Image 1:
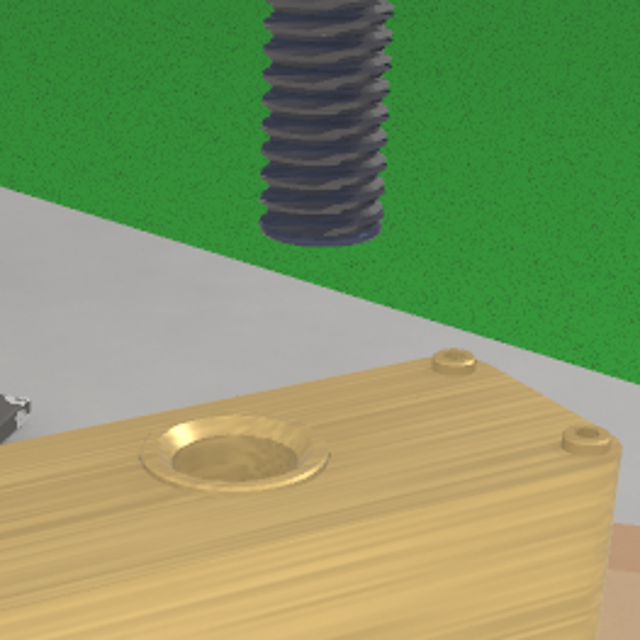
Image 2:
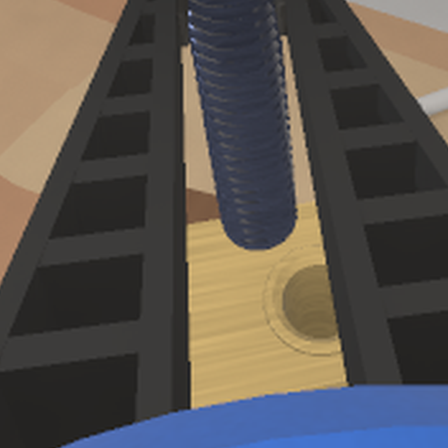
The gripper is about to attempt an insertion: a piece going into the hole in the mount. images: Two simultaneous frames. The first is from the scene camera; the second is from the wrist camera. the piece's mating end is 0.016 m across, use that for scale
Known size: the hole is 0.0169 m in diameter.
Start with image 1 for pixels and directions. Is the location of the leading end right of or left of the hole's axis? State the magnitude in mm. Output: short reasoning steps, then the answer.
Leading end at (320, 231), hole at (234, 447)
Gap along the axis ≈ 27.9 mm
Pushed straight in, it lands at (315, 434)
Its miss has a component of 81.0 px right
Scale that way ≈ 7.51 px/mm
Offset = 81.0 / 7.51 = 10.8 mm
So: 10.8 mm right

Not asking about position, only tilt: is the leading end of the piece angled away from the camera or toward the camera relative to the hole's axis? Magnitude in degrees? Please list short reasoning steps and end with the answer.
If it were straight, the piece would be seen about 73° from end-on
It's seen about 75° from end-on
Its upper end leans 75 - 73 = 2° away from the camera, so its leading end points toward the camera
So: 2° toward

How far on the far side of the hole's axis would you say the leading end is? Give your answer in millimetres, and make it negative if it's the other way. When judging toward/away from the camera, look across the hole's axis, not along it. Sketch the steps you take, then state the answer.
Image 1: leading end at (320, 231), hole at (234, 447)
Image 2: leading end at (259, 217), hole at (319, 294)
Let g be the gap along the axis, d the offset away from image 1's camera, and s the offset to the right in image 1
s ≈ 10.8 mm
In image 1 it looks 27.0 mm out along the axis: 0.91 g + 0.42 d - 0.01 s = 27.0
In image 2 it looks 14.0 mm out along the axis: 0.53 g - 0.81 d + 0.26 s = 14.0
Solving: g = 27.8 mm, d = 4.4 mm
So: 4.4

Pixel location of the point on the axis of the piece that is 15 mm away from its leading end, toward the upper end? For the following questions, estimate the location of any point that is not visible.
(325, 109)

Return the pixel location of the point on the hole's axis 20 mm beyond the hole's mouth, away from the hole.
(234, 302)

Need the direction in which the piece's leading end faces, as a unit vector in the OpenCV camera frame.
[0.01, 0.89, 0.46]

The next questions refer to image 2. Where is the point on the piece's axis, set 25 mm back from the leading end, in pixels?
(248, 133)

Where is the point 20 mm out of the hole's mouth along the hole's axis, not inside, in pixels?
(317, 237)

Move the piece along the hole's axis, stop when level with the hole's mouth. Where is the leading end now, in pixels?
(267, 299)
